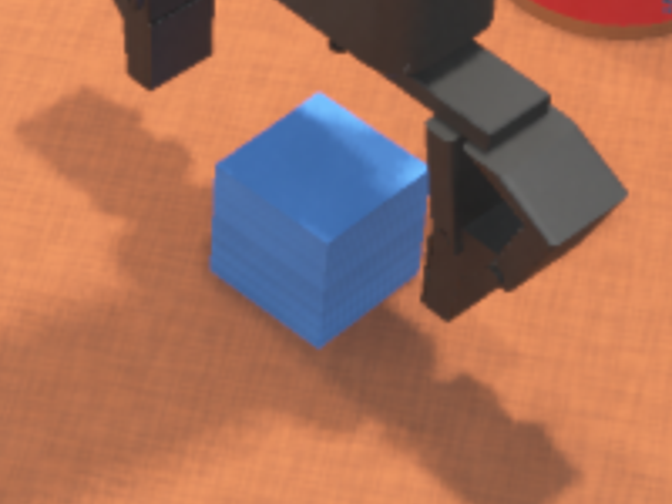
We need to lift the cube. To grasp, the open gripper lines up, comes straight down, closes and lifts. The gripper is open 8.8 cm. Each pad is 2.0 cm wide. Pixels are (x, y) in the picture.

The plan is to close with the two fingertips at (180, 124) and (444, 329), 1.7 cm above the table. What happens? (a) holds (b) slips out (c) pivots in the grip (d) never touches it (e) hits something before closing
a
